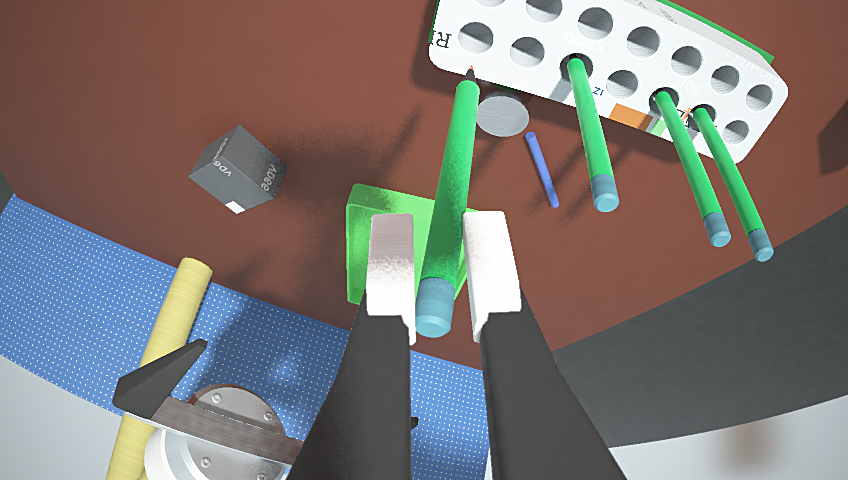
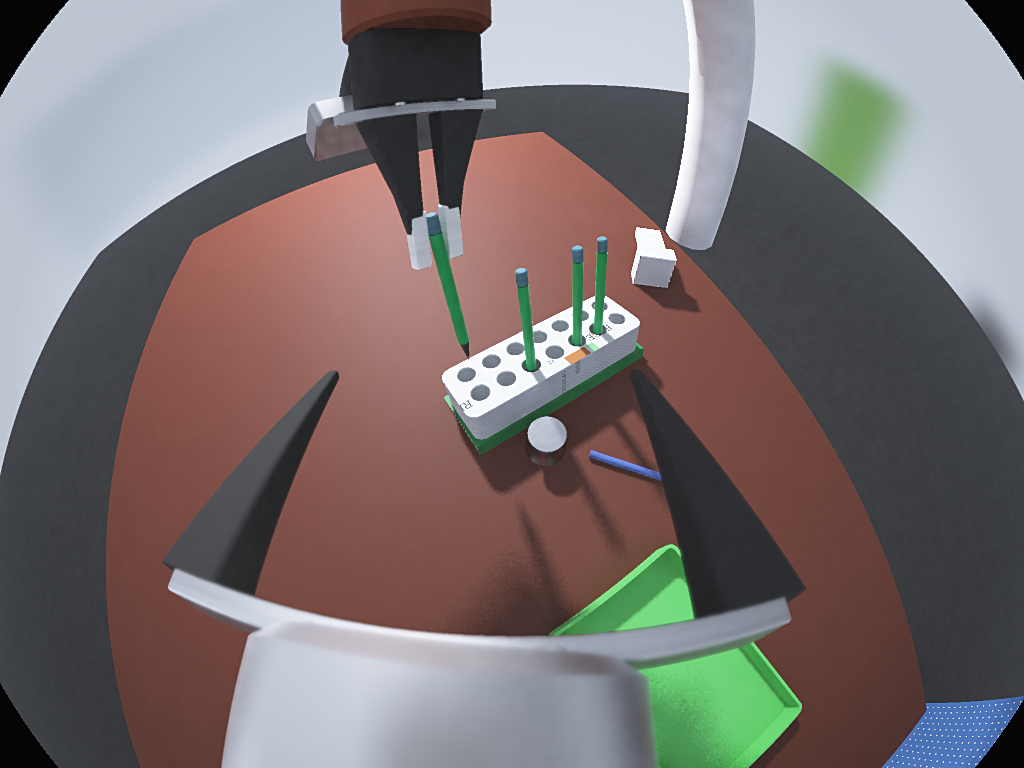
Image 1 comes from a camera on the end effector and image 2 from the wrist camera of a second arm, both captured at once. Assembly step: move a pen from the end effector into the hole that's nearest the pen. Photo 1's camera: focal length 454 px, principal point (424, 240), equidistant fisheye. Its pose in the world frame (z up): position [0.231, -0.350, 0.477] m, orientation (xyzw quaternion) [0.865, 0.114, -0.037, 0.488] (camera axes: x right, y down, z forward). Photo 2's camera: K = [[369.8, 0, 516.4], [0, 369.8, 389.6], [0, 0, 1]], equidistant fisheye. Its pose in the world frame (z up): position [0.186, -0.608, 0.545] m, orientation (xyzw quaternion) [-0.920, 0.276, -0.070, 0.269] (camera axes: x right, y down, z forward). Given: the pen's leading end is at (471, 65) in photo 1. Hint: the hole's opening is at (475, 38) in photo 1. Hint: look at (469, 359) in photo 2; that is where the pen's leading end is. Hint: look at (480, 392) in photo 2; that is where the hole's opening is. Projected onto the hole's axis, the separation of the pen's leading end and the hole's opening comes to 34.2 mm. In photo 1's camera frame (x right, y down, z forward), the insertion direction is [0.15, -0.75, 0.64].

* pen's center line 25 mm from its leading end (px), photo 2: (461, 334)
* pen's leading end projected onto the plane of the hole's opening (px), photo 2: (477, 390)
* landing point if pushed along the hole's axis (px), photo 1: (476, 32)
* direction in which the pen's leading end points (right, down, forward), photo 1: [0.15, -0.75, 0.64]
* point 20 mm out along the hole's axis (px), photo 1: (473, 57)
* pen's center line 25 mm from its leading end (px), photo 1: (466, 98)
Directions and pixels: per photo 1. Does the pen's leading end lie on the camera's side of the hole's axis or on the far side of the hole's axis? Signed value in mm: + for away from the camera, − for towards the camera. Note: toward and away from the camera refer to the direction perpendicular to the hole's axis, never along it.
-3
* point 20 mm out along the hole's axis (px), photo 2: (475, 375)
